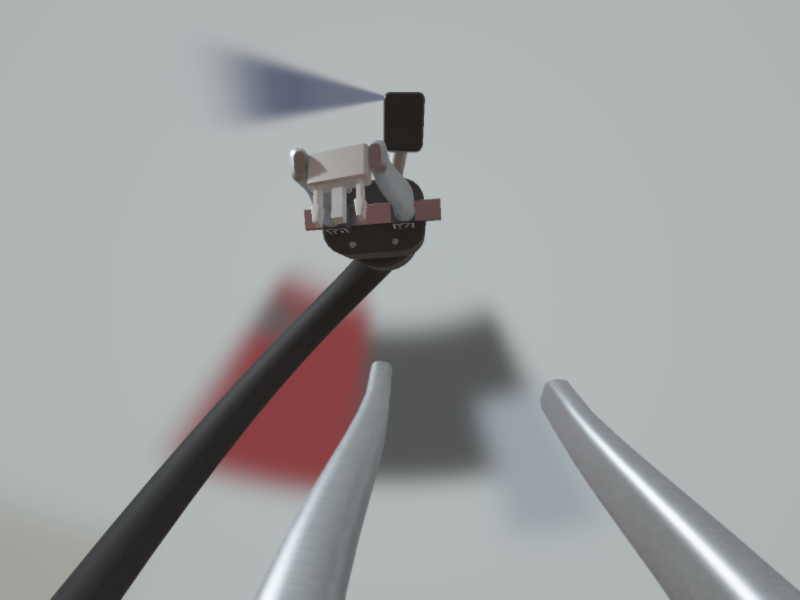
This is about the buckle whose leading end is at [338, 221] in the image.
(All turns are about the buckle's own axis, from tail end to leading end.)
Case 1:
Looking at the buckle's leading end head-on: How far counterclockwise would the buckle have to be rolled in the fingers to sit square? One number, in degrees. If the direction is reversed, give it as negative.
-6
